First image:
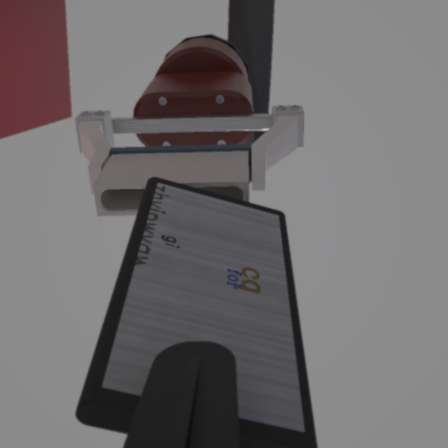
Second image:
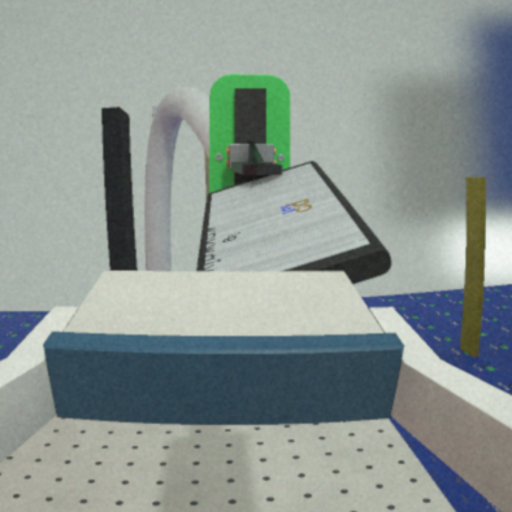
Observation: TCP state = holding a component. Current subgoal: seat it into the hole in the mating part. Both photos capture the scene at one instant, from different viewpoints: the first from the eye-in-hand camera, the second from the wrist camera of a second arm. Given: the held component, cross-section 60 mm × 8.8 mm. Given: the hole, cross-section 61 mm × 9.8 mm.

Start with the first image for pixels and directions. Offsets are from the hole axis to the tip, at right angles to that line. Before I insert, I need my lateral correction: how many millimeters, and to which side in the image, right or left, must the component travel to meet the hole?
18.8 mm, left
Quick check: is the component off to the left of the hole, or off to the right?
It's off to the right.
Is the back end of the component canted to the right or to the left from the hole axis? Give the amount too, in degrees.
1.3 degrees right
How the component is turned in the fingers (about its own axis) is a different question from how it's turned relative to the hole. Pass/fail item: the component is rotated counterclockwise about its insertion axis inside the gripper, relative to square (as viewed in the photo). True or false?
False
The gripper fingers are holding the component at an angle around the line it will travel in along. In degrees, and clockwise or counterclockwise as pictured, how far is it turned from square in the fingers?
18.7 degrees, clockwise
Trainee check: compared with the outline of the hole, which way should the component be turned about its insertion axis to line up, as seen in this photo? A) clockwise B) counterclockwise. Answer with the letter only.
B
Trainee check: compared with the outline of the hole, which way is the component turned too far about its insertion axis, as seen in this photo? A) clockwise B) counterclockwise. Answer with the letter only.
A
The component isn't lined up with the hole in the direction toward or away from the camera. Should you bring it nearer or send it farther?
Farther
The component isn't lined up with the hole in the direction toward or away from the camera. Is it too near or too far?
Too near
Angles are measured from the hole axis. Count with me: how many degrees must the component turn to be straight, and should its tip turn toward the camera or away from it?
4.7 degrees, away from the camera.
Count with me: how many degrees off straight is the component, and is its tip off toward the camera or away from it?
4.7 degrees, toward the camera.
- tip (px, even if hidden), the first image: (216, 202)
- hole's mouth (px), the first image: (171, 199)
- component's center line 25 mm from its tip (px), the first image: (214, 234)
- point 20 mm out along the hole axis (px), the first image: (165, 219)
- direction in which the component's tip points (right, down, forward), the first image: [0.03, -0.51, 0.86]
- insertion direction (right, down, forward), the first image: [0.03, -0.44, 0.90]
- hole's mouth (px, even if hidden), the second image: (223, 296)
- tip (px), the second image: (291, 290)
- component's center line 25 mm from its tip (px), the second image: (282, 255)
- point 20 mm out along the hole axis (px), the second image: (223, 271)
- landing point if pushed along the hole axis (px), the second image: (293, 295)
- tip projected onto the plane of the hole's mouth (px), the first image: (216, 199)
